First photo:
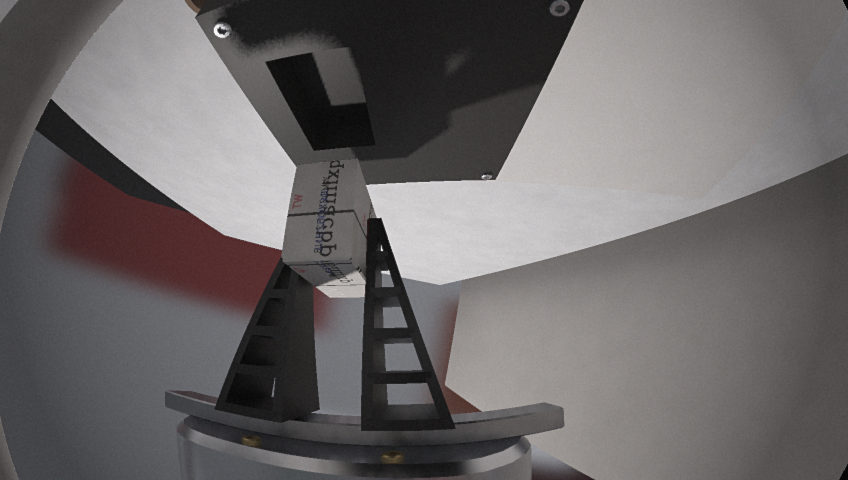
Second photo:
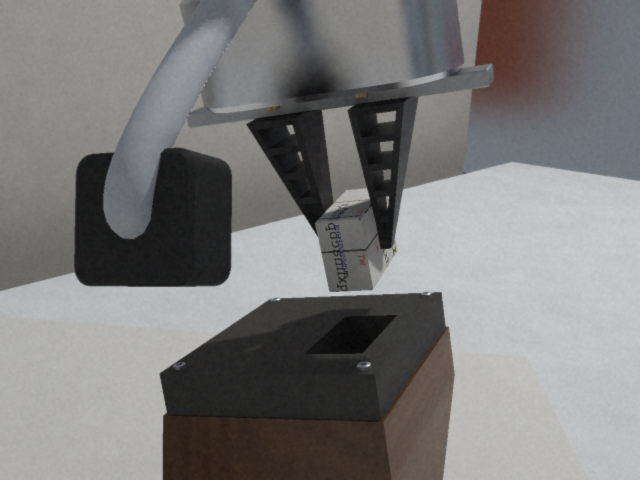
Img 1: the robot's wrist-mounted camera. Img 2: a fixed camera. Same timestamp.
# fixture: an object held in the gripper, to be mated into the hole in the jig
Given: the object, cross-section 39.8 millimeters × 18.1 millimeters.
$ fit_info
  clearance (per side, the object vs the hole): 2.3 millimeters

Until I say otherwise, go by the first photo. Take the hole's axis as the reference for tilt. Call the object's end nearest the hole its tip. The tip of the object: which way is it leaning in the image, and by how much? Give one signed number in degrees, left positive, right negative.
-2.8°

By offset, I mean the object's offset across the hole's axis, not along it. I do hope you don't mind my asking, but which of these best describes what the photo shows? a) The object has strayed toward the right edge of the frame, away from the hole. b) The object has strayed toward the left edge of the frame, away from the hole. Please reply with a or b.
a

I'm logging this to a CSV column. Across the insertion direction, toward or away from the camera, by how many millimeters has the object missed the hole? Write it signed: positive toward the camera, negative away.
-22.5

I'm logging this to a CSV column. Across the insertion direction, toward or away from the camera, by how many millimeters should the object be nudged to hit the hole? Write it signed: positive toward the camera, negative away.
22.5

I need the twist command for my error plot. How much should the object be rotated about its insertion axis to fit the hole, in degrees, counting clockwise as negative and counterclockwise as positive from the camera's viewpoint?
-1.6°

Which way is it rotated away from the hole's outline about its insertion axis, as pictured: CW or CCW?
CCW

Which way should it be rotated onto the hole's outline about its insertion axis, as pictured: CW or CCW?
CW

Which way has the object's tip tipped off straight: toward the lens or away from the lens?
Away from the lens, by 8.2°.
